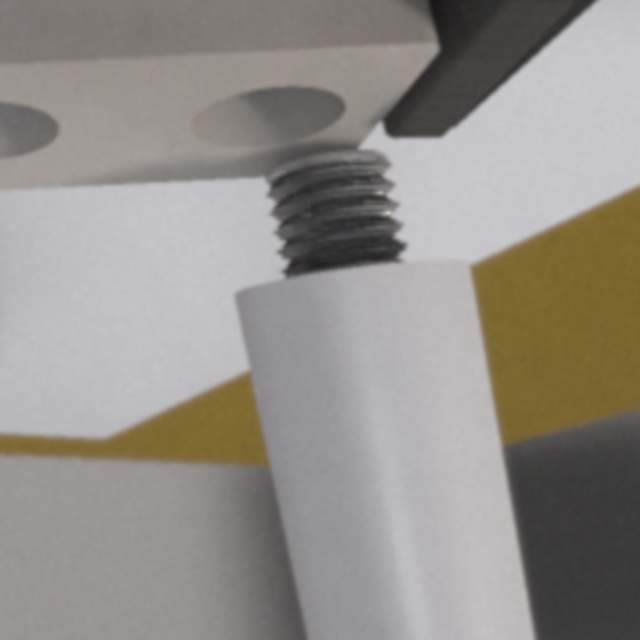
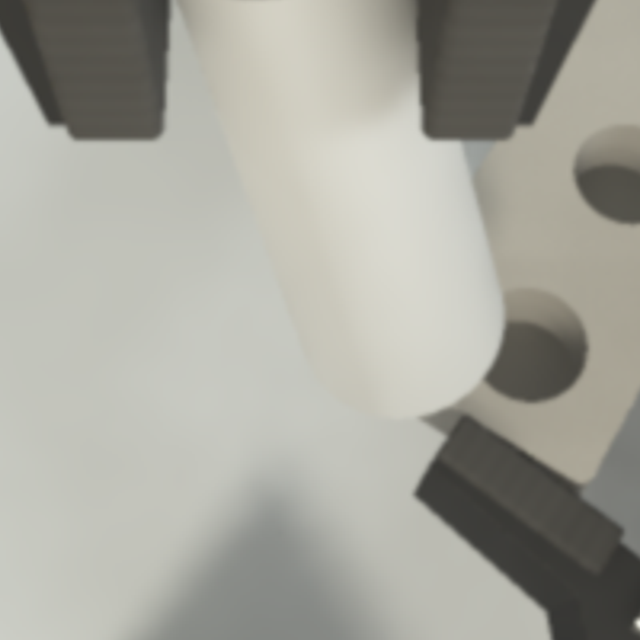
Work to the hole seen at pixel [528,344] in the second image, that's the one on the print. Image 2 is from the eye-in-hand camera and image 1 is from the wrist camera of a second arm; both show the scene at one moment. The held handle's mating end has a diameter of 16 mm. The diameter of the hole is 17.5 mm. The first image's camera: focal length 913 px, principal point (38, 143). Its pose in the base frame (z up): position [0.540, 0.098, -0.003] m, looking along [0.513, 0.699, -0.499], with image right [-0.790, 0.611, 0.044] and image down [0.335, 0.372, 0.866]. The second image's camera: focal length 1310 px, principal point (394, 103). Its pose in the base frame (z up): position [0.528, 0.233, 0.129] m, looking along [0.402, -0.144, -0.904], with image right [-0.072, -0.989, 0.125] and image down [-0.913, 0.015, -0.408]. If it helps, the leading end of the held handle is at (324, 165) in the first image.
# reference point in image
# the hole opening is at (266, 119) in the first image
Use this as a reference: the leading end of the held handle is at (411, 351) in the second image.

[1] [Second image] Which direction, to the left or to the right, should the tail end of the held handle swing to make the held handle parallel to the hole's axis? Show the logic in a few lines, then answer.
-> Leading end at (411, 351)
50 mm back along its center line: (367, 209)
If it were straight, that would be at (420, 211)
The difference has a component of 52.4 px to the left
At about 8.91 px/mm, that's 52.4 / 8.91 = 5.9 mm
Its tail end leans asin(5.9 / 50) = 7° that way, so its leading end points to the right
Answer: Right
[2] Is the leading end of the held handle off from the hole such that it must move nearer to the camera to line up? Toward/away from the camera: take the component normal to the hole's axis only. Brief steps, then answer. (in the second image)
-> The second image: leading end at (411, 351), hole at (528, 344)
The first image: leading end at (324, 165), hole at (266, 119)
Let g be the gap along the axis, d the offset away from the second image's camera, and s the offset to the right in the second image
s ≈ -16.5 mm
In the second image it looks -6.3 mm out along the axis: 0.33 g + 0.94 d + 0.12 s = -6.3
In the first image it looks 7.0 mm out along the axis: 0.93 g + 0.03 d - 0.37 s = 7.0
Solving: g = 1.1 mm, d = -5.0 mm
Answer: No
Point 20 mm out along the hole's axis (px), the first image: (292, 290)
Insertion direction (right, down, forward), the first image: [-0.05, -0.93, 0.37]
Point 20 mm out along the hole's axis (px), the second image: (543, 296)
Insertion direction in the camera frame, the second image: [-0.01, 0.48, 0.88]
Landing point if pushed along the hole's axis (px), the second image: (411, 353)
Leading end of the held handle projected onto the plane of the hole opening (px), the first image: (323, 158)
